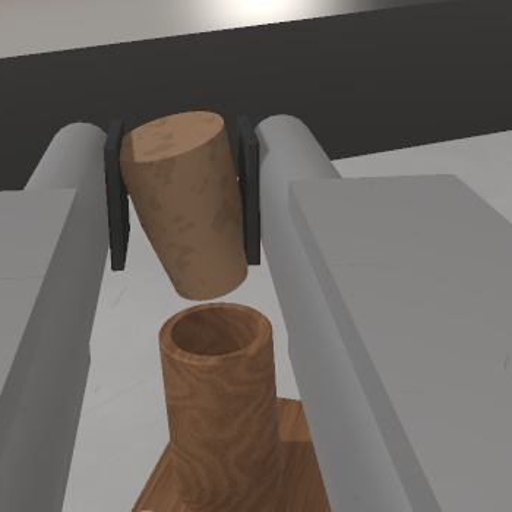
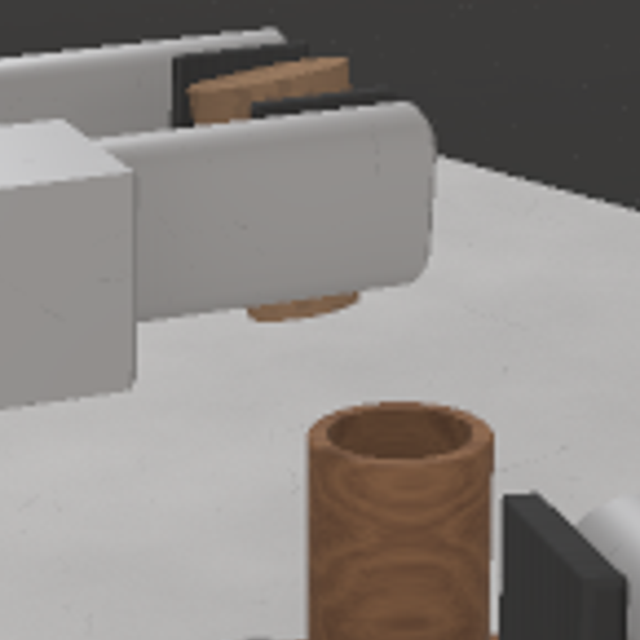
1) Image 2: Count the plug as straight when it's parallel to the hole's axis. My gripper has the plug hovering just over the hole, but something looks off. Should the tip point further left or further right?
Further left.

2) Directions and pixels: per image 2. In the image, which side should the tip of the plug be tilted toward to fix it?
Left

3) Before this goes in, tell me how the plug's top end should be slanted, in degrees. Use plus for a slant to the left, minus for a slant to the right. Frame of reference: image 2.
-9°

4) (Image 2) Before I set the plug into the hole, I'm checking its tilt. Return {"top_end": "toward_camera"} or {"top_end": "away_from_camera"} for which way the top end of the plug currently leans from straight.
{"top_end": "away_from_camera"}

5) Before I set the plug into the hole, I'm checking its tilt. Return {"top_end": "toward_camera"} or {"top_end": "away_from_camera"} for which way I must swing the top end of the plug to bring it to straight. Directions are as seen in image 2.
{"top_end": "toward_camera"}

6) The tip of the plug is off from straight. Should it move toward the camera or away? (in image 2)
away

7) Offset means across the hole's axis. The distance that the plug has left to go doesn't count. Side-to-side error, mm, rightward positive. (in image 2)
-12.4 mm

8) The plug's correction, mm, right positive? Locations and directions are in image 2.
12.4 mm

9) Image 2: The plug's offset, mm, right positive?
-12.4 mm

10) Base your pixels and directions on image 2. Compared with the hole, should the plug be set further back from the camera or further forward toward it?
Further back

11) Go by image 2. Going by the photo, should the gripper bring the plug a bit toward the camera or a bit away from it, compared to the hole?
A bit away from the camera, 6.3 mm.
